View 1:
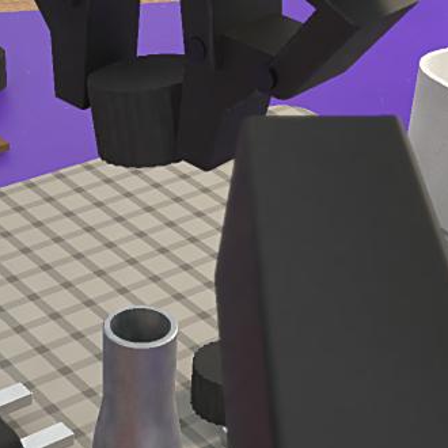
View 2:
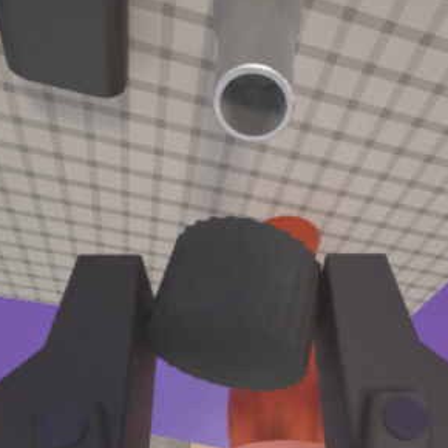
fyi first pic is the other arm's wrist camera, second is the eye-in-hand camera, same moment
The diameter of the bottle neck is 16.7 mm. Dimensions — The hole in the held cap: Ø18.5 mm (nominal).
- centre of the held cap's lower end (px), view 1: [155, 145]
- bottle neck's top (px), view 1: [140, 325]
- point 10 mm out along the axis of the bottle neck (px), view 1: [141, 287]
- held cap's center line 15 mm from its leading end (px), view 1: [145, 73]
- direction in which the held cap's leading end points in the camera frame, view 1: [0.13, 0.85, 0.51]
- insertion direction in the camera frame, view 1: [-0.02, 0.80, 0.60]
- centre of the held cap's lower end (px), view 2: [248, 270]
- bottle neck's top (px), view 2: [253, 106]
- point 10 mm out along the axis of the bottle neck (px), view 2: [251, 140]
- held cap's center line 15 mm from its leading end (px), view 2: [224, 356]
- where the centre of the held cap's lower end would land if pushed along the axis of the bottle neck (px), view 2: [256, 94]
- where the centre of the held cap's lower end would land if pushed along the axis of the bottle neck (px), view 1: [150, 321]
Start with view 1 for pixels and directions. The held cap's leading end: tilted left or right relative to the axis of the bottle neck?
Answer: right
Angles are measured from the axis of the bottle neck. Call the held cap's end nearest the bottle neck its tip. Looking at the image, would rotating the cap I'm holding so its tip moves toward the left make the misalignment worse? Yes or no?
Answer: No
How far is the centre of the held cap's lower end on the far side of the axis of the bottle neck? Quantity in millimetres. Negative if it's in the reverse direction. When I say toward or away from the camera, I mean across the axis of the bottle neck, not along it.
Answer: 1.6
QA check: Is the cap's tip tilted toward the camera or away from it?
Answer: The tip is tilted 6° toward the camera.
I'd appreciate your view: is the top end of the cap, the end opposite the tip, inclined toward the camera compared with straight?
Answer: No
